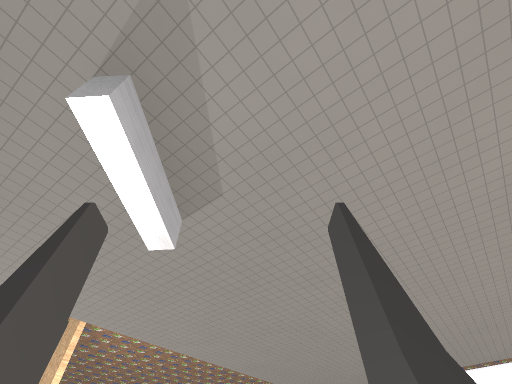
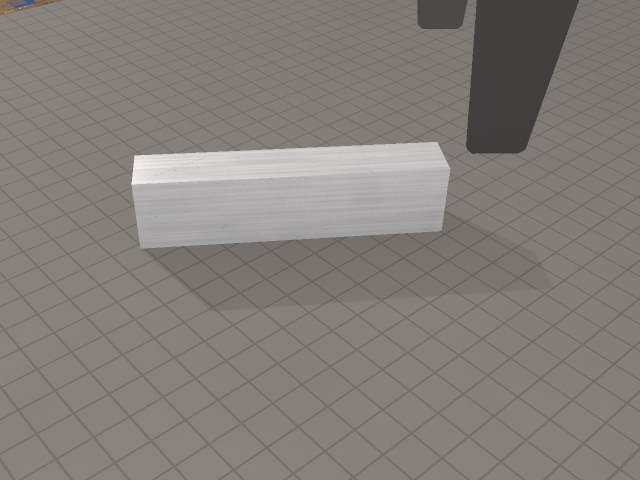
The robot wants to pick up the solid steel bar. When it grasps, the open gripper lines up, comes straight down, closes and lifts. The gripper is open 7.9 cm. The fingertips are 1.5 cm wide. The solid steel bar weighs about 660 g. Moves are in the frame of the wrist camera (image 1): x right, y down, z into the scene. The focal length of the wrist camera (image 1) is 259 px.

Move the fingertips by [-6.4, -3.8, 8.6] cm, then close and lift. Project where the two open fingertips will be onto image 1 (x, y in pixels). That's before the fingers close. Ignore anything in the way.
[82, 147] and [200, 148]

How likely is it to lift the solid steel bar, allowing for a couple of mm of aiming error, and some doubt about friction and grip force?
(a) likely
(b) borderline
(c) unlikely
a
